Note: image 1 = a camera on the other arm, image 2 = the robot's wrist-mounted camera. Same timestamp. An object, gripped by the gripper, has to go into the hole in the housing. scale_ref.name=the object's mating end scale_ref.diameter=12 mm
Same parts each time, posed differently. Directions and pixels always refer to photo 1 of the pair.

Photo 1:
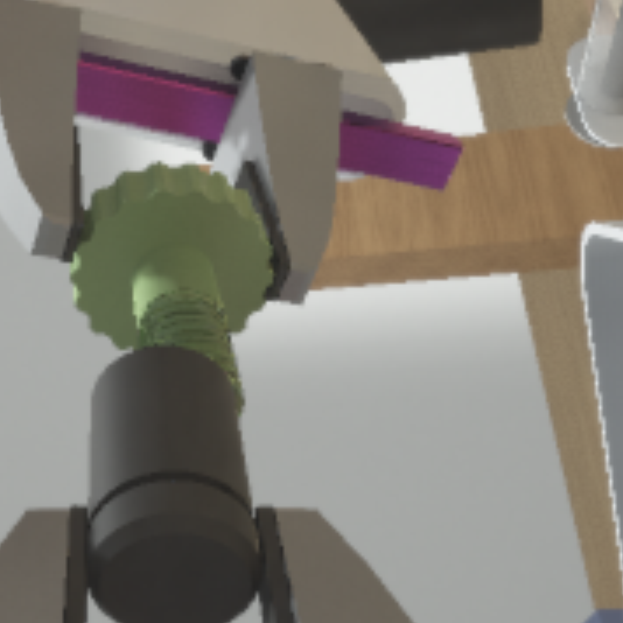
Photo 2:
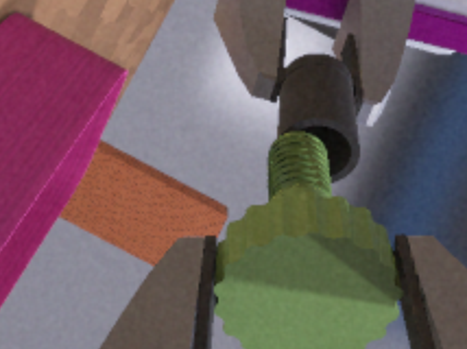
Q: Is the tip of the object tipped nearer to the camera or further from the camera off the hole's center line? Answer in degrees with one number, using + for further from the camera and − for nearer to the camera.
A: 2

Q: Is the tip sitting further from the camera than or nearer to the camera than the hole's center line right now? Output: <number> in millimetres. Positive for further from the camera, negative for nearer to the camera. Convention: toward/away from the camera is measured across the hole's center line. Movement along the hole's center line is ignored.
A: 1.6

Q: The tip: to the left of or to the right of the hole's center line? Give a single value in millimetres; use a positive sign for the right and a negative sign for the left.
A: 3.9
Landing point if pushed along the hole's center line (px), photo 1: [196, 410]

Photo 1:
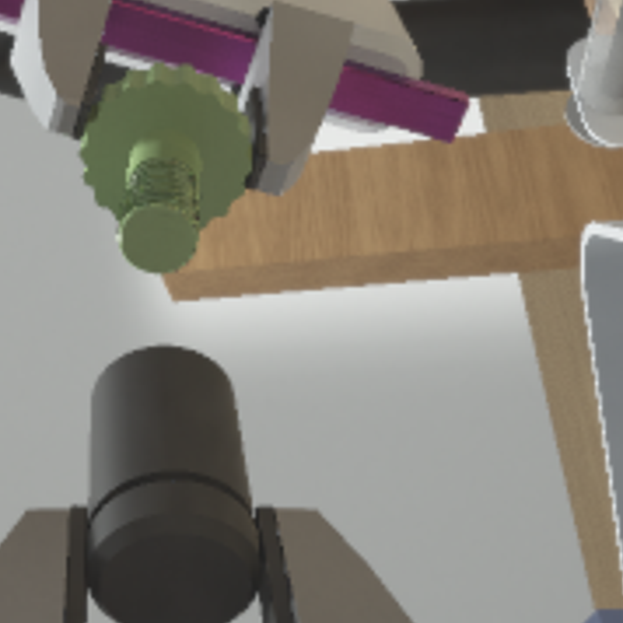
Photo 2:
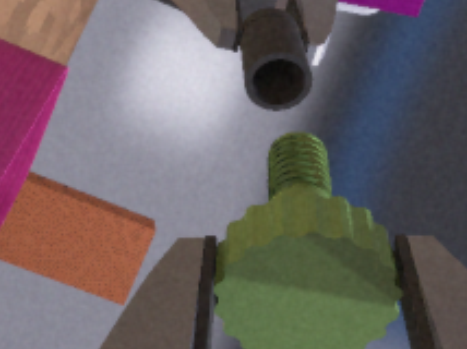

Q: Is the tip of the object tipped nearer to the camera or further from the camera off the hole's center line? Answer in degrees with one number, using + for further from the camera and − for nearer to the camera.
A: -2

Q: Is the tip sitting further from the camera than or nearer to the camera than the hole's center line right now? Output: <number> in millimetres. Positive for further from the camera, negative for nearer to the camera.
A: -2.9

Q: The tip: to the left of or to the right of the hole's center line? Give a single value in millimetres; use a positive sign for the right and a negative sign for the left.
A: 0.8
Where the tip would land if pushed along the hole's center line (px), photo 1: [168, 382]
